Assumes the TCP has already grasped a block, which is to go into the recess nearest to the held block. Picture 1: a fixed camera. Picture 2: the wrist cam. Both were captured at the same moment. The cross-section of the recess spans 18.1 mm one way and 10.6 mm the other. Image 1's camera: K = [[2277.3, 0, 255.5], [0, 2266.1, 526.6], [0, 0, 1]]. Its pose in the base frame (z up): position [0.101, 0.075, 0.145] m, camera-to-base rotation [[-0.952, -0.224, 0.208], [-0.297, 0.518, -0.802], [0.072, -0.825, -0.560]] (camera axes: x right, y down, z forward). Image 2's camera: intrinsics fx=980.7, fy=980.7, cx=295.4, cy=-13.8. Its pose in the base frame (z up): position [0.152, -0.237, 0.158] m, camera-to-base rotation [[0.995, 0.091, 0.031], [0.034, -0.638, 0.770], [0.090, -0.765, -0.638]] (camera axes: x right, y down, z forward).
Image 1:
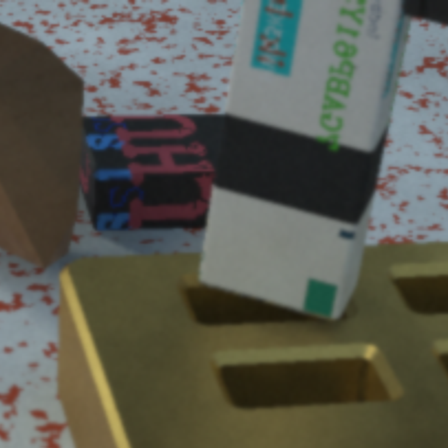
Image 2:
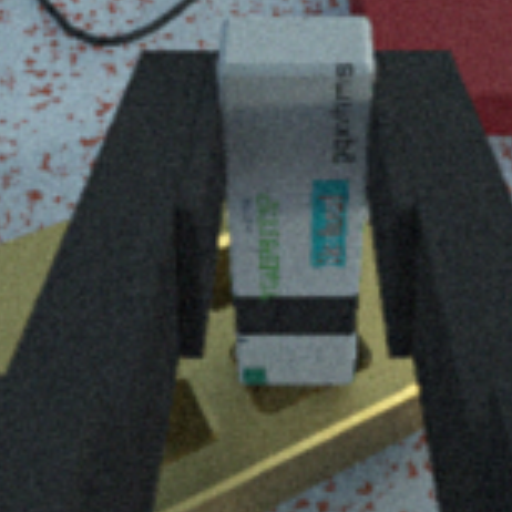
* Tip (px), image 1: [277, 286]
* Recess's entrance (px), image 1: [266, 296]
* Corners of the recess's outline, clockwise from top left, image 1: [182, 278], [328, 271], [351, 314], [201, 321]
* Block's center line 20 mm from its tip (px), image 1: [304, 138]
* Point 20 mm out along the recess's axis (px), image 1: [279, 141]
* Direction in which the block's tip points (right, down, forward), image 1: [-0.15, 0.78, 0.60]
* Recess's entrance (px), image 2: [301, 355]
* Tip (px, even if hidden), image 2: [295, 357]
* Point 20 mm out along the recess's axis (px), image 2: [314, 281]
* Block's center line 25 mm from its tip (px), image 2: [295, 256]
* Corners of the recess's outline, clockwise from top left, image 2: [234, 350], [334, 305], [368, 360], [265, 409]
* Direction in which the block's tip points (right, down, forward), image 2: [0.00, 0.79, 0.61]
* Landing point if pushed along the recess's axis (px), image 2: [295, 360]
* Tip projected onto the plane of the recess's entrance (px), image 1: [276, 294]

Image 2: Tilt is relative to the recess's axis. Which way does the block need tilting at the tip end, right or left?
Left

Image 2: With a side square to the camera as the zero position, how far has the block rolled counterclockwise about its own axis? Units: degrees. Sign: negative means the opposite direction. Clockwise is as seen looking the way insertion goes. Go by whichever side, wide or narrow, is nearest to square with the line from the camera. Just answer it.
0.0

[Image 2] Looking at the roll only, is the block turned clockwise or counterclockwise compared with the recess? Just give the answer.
Clockwise

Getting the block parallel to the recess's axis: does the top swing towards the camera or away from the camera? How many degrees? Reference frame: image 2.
1.2° towards

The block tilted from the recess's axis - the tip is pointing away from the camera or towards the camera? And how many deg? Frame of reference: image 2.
1.2° towards
